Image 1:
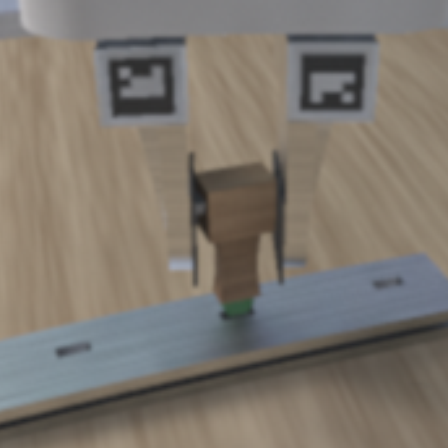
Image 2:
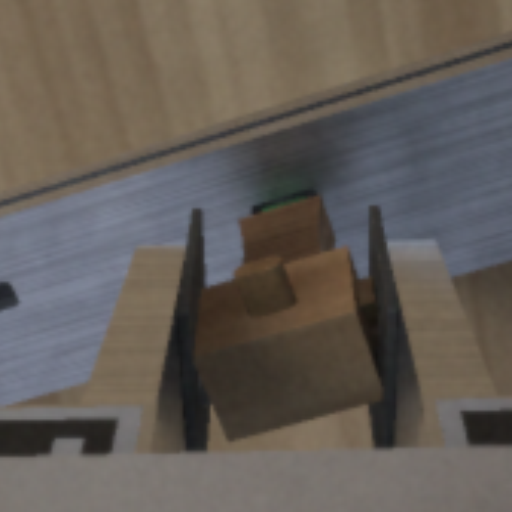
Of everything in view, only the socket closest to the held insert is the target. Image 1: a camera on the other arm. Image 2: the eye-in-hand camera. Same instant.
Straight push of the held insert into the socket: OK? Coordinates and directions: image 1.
Yes. It's lined up and straight, so push it straight in.
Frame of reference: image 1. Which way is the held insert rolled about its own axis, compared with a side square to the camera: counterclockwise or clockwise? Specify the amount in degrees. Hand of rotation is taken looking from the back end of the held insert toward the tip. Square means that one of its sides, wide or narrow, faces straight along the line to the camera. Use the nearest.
Can't tell exactly from this view: probably between 6° counterclockwise and 38° counterclockwise. A closer look or another angle would help.
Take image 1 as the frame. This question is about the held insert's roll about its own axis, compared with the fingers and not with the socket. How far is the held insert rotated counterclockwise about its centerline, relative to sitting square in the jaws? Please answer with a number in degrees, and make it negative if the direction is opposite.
17
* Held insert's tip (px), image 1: (237, 312)
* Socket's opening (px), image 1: (237, 313)
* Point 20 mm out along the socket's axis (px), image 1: (236, 241)
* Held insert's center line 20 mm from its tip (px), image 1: (236, 240)
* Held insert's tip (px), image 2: (286, 209)
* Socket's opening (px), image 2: (286, 210)
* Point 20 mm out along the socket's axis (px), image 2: (288, 293)
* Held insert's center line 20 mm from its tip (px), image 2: (288, 291)
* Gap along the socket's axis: 0.2 mm
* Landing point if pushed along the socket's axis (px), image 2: (286, 209)
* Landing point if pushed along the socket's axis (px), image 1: (237, 312)
